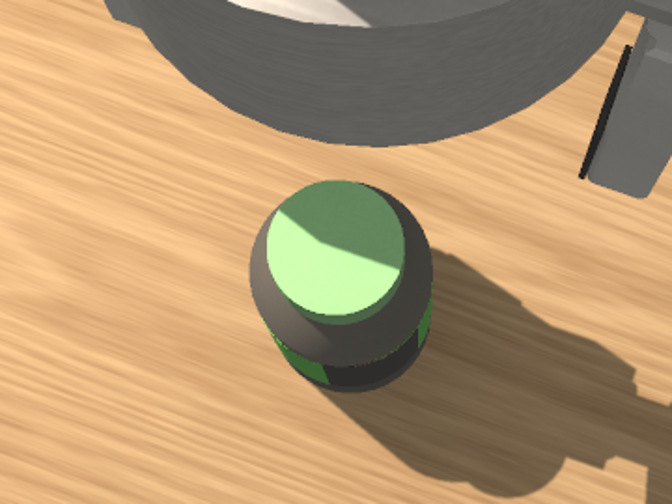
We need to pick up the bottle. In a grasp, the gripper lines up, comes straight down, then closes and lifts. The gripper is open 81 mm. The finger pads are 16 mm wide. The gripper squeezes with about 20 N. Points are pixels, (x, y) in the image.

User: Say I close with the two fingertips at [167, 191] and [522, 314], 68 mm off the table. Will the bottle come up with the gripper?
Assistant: Yes.
